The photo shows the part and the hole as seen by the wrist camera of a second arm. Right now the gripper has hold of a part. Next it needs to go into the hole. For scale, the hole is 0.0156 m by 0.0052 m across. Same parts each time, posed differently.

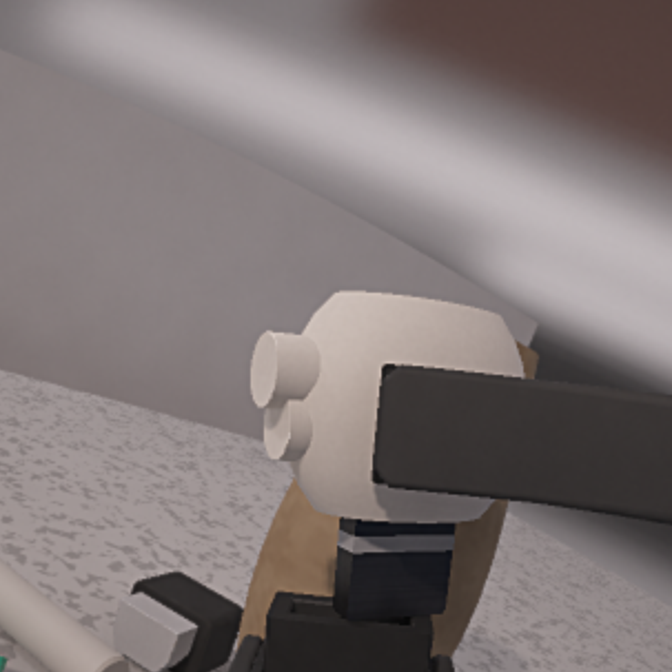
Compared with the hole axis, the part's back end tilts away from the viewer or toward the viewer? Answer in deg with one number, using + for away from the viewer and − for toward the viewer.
2.4
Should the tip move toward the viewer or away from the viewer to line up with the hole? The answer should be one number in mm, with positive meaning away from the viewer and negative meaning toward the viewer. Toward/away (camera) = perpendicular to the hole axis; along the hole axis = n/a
-0.6

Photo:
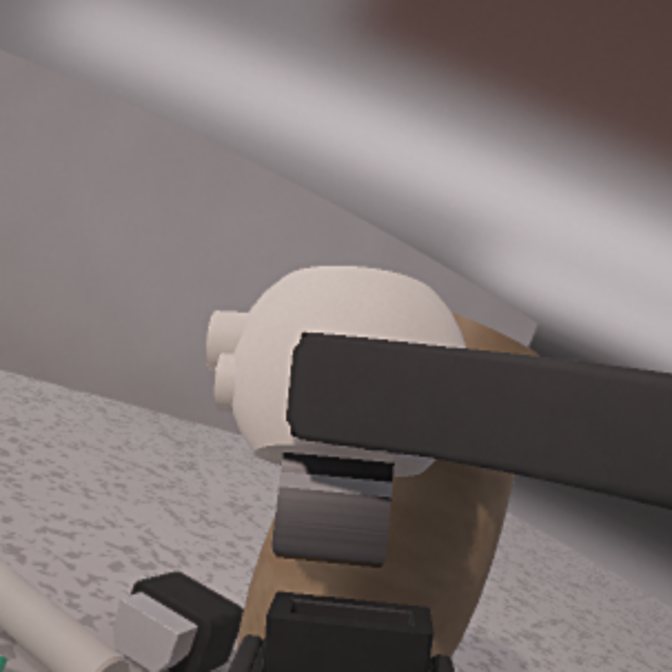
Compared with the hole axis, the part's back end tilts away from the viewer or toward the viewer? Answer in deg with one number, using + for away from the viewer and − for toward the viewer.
24.1
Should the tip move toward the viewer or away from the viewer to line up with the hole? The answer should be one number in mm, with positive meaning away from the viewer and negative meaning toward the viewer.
-2.1

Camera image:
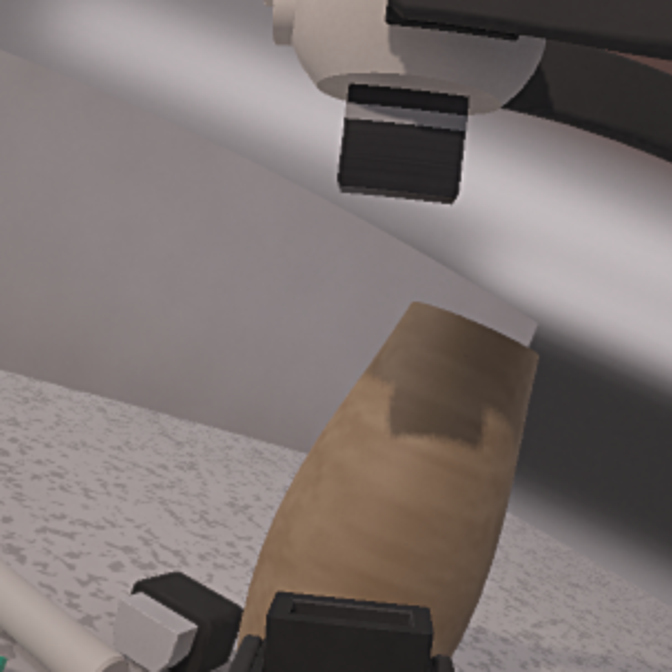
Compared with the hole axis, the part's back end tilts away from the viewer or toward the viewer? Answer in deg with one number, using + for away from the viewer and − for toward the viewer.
0.0
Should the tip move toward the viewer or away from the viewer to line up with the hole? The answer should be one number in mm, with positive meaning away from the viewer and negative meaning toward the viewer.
0.0
